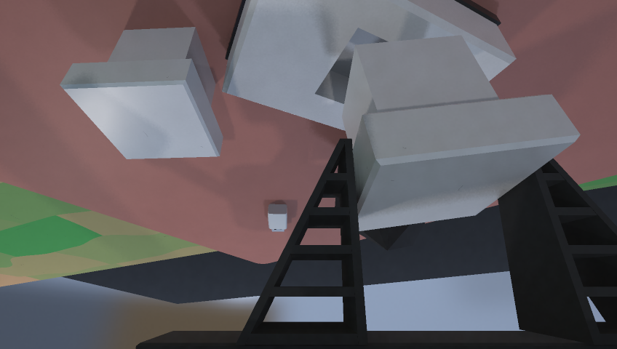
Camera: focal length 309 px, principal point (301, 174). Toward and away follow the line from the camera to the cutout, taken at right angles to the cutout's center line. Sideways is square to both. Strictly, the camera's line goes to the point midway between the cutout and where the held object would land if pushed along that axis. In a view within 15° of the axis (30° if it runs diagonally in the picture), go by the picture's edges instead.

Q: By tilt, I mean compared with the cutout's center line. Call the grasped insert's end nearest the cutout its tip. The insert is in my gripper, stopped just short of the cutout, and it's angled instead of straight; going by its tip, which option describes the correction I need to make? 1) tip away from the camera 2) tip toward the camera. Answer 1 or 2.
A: 1

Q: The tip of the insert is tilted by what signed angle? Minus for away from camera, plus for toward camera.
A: +6.2°

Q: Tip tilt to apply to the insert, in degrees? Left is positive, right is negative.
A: -6.1°

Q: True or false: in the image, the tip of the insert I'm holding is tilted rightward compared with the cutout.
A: False

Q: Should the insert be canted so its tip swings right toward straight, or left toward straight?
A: Right

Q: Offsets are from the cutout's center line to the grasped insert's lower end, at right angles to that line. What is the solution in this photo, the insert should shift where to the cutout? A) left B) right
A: A

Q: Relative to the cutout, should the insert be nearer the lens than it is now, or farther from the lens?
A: Farther

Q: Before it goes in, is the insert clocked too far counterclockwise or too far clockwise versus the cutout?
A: counterclockwise
